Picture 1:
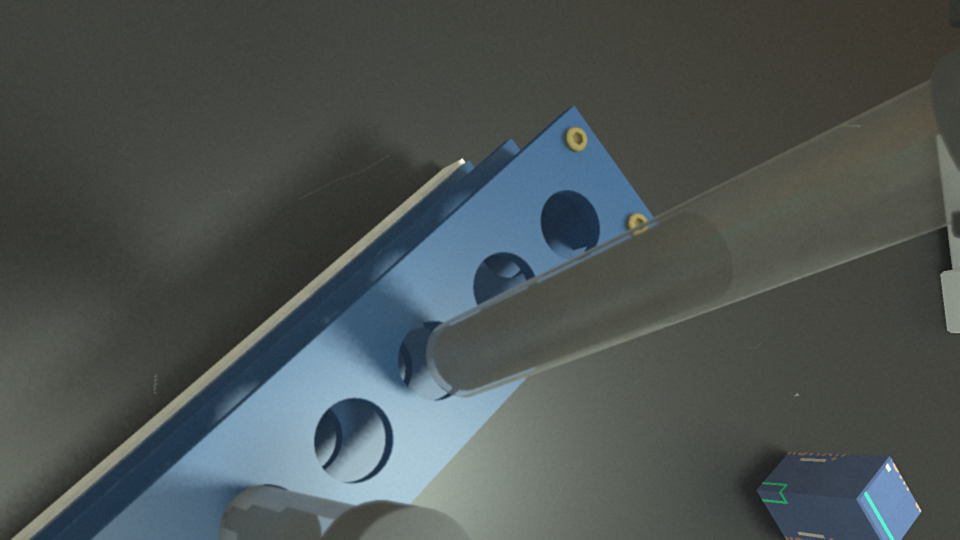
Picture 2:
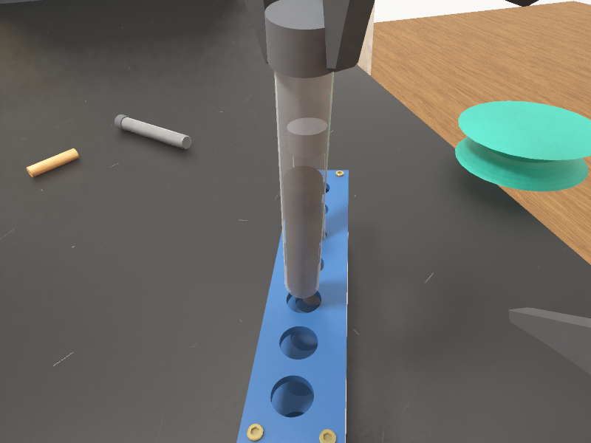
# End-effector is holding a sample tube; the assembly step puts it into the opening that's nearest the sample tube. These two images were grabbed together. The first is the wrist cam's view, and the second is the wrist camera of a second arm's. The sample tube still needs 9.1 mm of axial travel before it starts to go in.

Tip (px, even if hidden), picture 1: (457, 359)
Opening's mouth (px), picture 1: (434, 360)
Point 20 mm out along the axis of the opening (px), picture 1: (486, 353)
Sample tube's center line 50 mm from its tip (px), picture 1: (648, 277)
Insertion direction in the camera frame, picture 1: [-0.48, 0.14, 0.87]
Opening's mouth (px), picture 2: (303, 299)
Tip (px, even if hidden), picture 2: (302, 284)
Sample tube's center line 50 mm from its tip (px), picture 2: (302, 201)
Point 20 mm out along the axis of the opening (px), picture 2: (301, 266)
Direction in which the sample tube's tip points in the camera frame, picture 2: [-0.01, 0.66, 0.75]
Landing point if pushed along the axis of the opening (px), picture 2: (303, 299)
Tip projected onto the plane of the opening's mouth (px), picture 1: (435, 362)
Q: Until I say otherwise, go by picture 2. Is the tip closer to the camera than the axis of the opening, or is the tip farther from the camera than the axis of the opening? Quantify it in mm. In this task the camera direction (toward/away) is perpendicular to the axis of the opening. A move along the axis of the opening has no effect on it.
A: Farther, 0.2 mm
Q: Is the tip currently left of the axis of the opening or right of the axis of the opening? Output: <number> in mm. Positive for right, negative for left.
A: -0.3
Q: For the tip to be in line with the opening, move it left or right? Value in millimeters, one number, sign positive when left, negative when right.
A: -0.3
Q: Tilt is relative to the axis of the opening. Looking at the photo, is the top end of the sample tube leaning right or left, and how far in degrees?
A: Right, 2°
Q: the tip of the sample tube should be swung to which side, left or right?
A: right
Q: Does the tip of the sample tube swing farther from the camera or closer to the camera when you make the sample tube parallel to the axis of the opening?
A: Closer
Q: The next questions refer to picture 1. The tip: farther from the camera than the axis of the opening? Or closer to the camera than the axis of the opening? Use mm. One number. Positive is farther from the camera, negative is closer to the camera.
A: 0.1
